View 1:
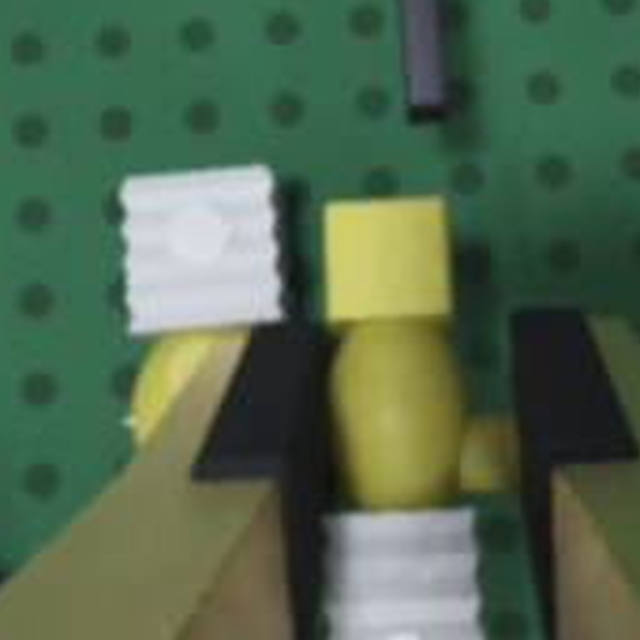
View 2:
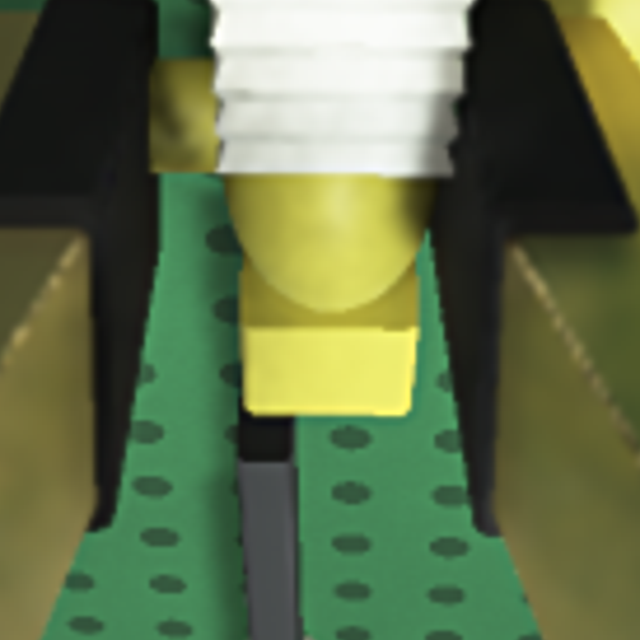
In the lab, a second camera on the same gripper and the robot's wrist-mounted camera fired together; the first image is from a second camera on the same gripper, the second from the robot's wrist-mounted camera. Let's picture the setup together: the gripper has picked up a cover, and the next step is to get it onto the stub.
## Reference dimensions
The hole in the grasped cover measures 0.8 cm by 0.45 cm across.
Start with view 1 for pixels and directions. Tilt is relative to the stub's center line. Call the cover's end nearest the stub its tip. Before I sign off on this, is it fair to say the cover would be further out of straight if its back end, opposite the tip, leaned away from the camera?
No

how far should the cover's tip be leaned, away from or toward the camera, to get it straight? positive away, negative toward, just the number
-4°

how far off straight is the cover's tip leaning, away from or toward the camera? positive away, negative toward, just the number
+4°

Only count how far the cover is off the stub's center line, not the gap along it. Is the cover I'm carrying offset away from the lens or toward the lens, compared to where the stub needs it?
It's offset away from the lens.

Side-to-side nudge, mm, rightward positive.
4.3 mm
